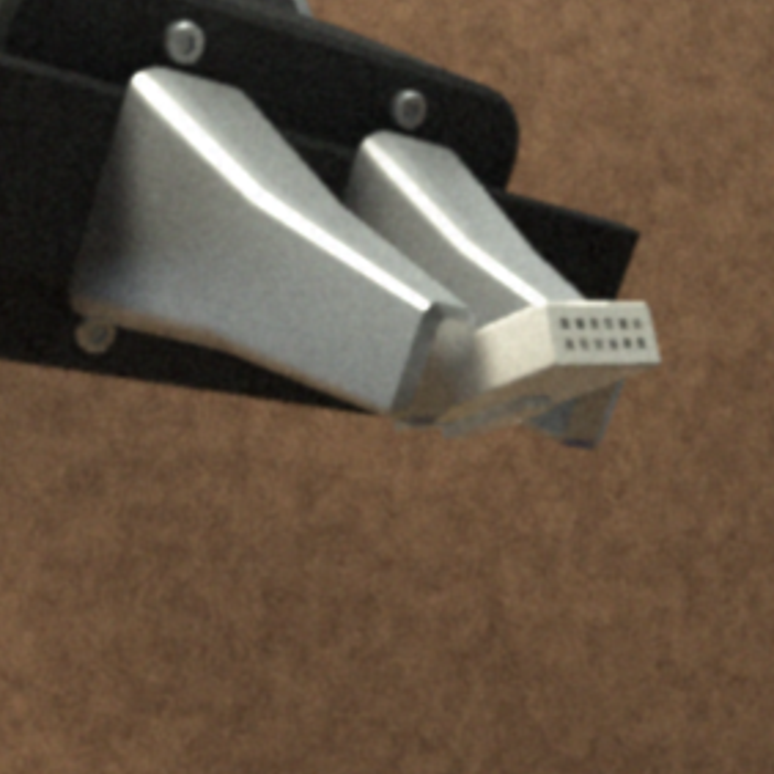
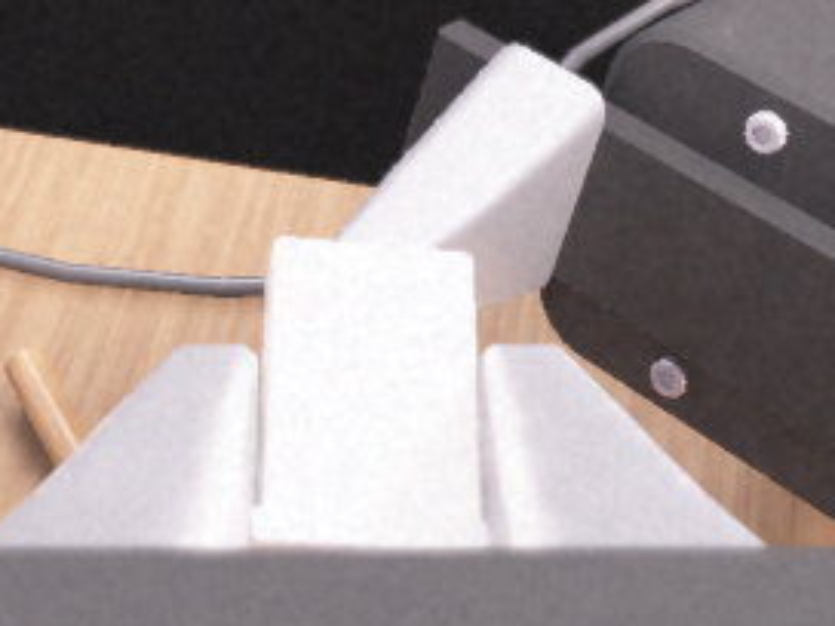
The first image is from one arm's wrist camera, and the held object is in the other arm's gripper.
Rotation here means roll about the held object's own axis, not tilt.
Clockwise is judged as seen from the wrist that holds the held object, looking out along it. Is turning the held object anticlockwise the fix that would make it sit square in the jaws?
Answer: yes
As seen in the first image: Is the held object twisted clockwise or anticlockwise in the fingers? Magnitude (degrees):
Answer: anticlockwise, 9°
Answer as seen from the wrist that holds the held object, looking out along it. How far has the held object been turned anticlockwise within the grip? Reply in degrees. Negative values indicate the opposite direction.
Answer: -9
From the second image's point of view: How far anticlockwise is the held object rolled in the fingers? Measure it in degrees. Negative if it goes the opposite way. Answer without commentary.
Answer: -9
